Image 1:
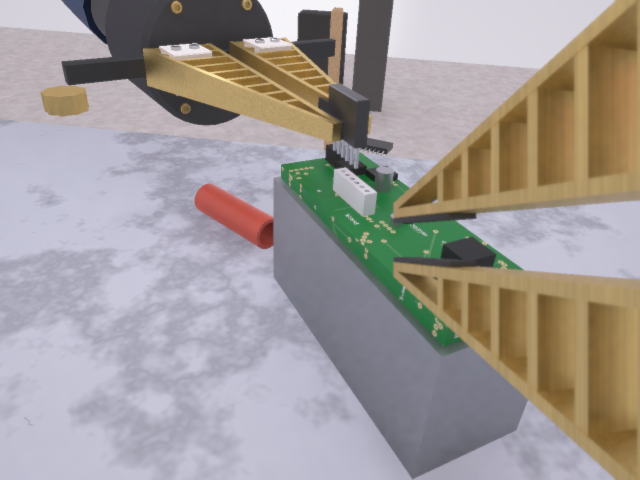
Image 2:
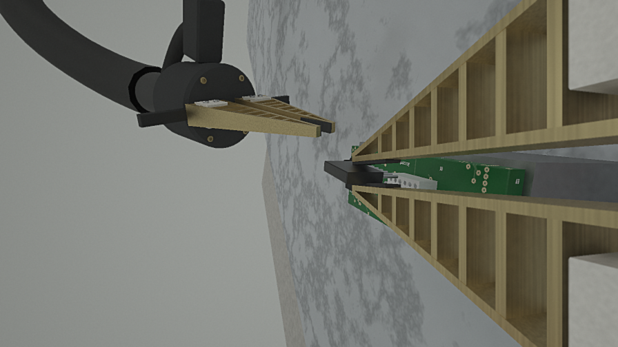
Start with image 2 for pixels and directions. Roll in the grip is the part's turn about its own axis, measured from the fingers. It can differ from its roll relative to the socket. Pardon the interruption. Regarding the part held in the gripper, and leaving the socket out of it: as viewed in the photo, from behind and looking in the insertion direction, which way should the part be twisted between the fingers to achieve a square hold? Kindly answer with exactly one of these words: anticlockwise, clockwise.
anticlockwise

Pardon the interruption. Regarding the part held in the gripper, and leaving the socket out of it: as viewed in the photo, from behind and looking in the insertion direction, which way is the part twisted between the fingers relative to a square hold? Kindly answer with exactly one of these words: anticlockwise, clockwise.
clockwise

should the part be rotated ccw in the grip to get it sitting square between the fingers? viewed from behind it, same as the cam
yes

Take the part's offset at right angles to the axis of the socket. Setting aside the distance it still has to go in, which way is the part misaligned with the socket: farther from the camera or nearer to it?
Nearer

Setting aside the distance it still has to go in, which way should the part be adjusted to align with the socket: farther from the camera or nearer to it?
Farther

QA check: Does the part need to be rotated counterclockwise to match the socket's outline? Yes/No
Yes

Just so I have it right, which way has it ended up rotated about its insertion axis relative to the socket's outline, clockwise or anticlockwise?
Clockwise

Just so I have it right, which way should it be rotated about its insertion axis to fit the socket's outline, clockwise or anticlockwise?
Anticlockwise

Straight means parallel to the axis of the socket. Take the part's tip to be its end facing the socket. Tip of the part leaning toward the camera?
No

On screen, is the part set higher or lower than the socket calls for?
higher

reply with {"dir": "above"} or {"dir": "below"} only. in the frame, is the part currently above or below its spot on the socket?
{"dir": "above"}

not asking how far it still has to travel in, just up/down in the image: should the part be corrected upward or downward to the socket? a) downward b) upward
a
